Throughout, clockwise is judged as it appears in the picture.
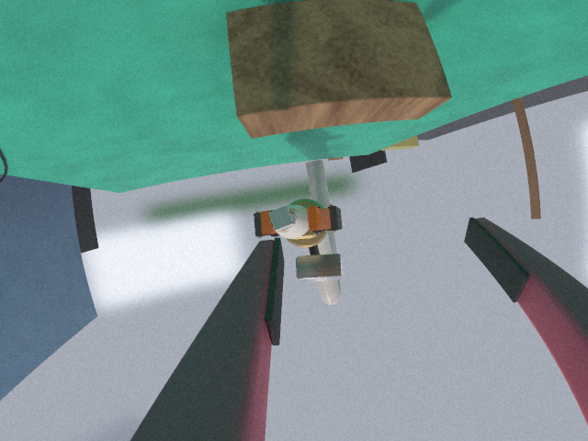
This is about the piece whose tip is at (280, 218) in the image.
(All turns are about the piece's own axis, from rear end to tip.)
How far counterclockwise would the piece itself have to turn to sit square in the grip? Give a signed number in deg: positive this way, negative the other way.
-16
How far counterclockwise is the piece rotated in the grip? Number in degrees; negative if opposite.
16
